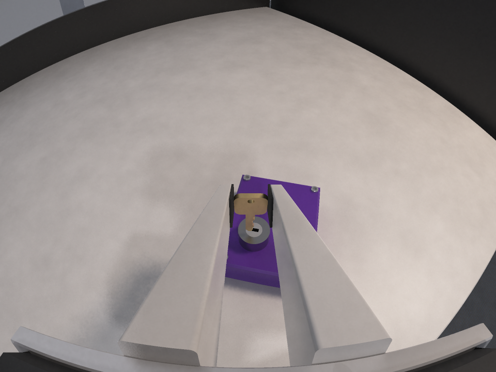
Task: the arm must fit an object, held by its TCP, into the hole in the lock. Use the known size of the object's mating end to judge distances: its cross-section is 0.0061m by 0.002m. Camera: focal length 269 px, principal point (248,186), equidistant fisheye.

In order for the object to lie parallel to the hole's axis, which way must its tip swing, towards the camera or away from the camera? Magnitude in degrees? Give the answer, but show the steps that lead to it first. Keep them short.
Tip at (249,229)
30 mm back along its center line: (250,208)
If it were straight, that would be at (250,205)
The difference has a component of 2.9 px towards the camera
At about 1.35 px/mm, that's 2.9 / 1.35 = 2.1 mm
Its upper end leans asin(2.1 / 30) = 4° that way, so its tip points away from the camera
Answer: Towards, 4°
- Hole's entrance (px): (254,229)
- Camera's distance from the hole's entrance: 19.6 cm
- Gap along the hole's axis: 5.5 mm
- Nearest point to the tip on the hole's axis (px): (254,225)
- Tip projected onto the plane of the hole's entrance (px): (249,233)
